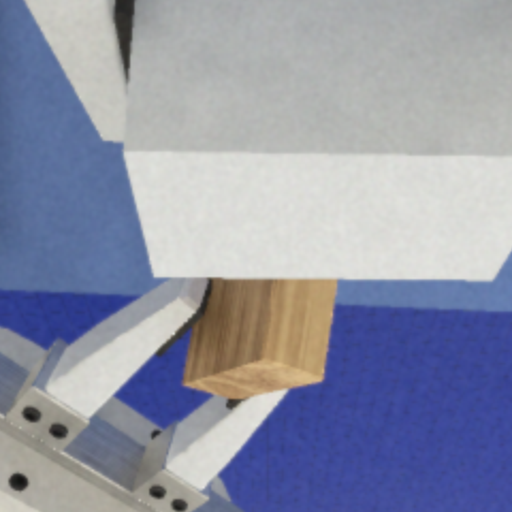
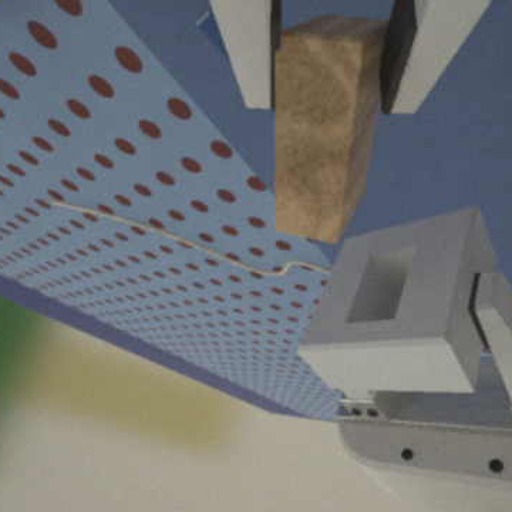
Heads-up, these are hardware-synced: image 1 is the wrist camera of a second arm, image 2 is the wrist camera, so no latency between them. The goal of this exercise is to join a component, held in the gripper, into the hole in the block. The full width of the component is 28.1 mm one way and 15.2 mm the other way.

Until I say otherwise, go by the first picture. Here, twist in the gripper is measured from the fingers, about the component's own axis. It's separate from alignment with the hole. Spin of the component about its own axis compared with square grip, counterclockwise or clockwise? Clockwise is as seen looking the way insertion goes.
clockwise

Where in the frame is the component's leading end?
(304, 302)

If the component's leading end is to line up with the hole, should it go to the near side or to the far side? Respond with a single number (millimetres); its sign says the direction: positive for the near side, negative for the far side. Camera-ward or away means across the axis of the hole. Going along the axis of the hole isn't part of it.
-5

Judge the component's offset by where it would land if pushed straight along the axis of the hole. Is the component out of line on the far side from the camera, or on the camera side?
On the camera side, 5 mm.

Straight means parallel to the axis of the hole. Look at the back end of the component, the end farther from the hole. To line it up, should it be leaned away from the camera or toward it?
Toward it

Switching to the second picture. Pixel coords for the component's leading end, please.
(322, 212)

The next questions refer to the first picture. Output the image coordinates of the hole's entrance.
(320, 154)

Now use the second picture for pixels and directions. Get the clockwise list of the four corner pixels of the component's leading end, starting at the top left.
(311, 186), (361, 195), (336, 243), (277, 231)

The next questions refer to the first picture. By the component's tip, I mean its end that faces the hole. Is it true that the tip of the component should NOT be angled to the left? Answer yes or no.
no

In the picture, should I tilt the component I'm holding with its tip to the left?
Yes

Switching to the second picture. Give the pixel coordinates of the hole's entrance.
(381, 284)

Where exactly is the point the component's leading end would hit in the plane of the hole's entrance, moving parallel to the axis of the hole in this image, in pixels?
(376, 297)

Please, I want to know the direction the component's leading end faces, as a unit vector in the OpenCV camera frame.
[-0.03, 0.72, 0.69]

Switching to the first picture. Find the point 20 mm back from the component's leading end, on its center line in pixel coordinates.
(253, 324)

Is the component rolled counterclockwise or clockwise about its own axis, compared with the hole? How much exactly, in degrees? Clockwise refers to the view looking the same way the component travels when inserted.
6 degrees counterclockwise

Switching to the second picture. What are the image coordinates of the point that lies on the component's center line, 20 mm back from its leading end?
(330, 126)

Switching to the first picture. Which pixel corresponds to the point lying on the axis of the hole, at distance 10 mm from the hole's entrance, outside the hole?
(314, 200)

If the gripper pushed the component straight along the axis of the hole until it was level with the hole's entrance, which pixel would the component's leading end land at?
(321, 182)

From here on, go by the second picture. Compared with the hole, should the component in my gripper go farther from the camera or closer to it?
It should go farther from the camera.

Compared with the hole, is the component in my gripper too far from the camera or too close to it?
It's too close to the camera.
